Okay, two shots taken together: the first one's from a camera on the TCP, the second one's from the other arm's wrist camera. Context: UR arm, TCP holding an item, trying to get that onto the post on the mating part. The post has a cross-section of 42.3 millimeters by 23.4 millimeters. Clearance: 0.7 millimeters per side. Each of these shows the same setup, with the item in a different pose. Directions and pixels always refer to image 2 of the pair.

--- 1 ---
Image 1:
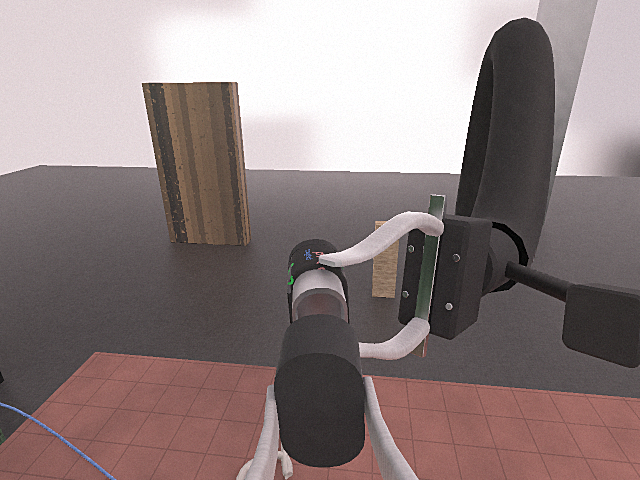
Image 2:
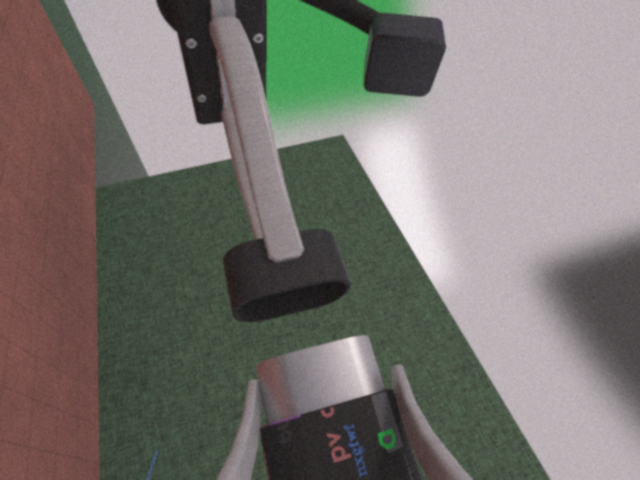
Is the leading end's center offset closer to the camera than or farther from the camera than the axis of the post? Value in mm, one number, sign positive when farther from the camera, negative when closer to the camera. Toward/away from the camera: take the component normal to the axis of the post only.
1

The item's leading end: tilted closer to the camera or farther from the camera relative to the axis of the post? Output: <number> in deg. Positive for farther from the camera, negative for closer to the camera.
-4.5

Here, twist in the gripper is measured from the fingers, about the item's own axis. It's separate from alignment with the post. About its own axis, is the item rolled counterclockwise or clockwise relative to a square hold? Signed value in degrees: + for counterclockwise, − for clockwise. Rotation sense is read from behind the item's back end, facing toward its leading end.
0.0
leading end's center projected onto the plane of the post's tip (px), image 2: [306, 354]
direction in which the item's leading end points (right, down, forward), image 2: [0.28, 0.84, -0.47]
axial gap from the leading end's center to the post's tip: 20 mm

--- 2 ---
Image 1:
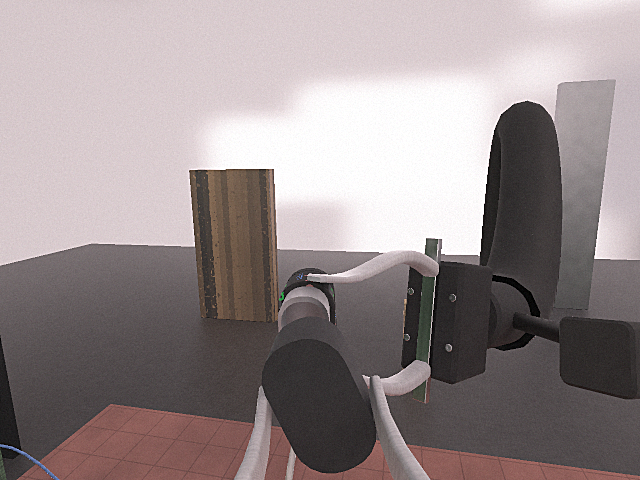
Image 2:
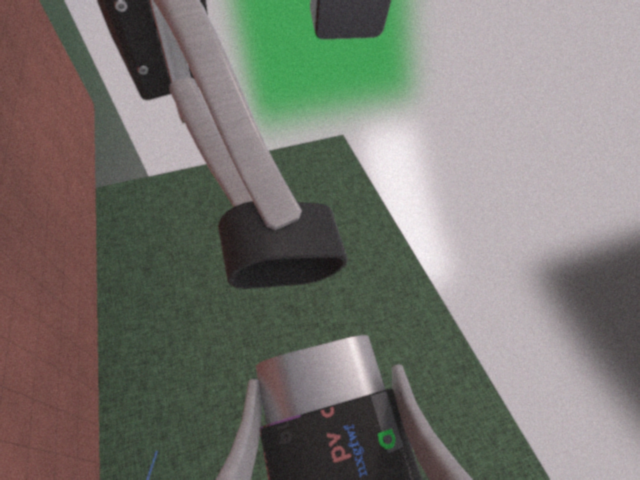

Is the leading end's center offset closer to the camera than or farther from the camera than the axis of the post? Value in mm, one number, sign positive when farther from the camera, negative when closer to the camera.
-9

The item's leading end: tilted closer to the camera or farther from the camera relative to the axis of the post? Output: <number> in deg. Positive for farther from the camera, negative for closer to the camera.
0.0

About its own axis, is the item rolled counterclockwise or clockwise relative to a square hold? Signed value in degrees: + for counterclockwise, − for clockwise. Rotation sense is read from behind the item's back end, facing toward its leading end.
21.2
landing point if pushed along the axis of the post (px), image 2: [310, 349]
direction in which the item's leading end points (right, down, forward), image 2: [0.26, 0.88, -0.40]
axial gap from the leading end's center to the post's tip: 29 mm

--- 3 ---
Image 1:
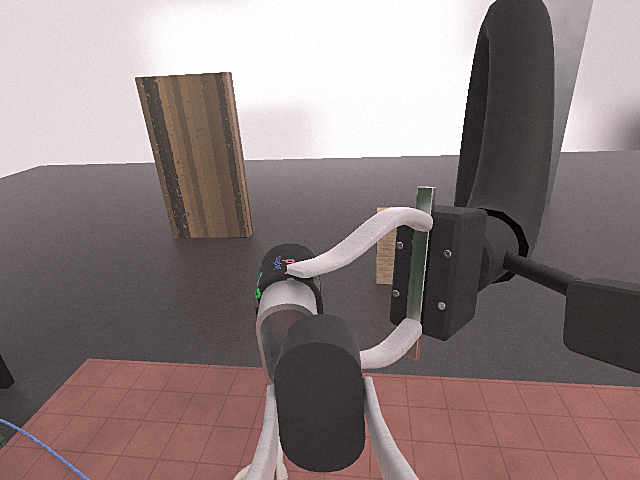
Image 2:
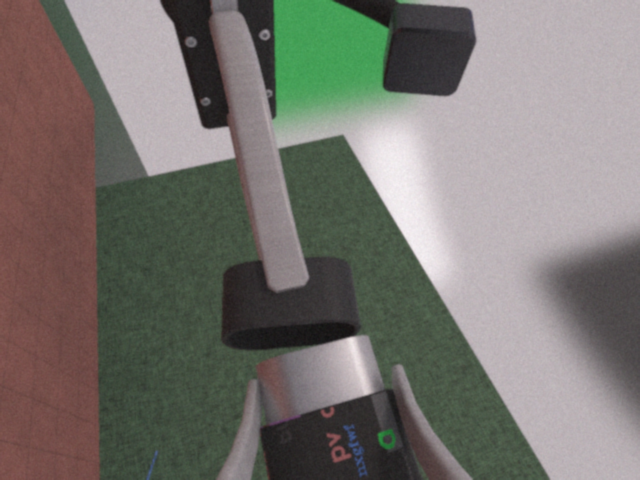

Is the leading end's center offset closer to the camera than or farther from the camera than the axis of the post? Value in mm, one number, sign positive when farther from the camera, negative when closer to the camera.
-12

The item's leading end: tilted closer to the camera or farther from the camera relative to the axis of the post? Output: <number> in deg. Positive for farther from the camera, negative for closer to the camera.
-6.0

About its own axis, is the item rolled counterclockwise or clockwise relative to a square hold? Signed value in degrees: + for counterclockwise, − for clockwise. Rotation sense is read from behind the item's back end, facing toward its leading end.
-0.4
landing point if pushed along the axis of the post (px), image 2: [295, 351]
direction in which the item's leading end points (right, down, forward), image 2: [0.10, 0.86, -0.50]
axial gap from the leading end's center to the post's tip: 5 mm
